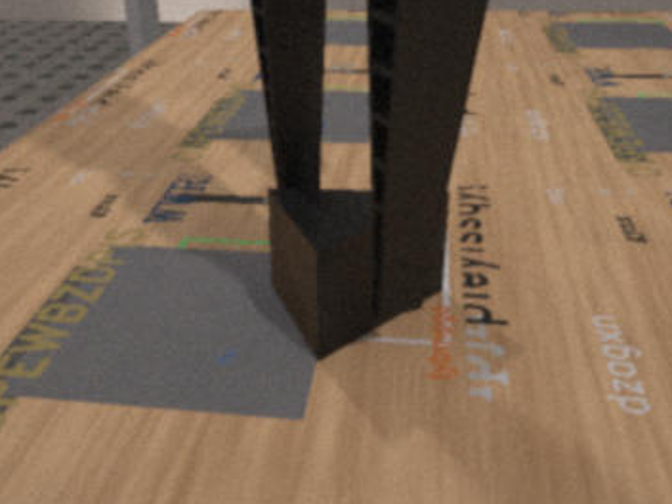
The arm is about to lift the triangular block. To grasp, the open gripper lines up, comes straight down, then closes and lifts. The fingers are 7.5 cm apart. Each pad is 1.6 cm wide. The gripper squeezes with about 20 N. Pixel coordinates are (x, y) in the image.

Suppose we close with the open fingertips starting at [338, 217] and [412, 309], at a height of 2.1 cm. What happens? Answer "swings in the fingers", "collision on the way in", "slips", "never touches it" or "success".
success
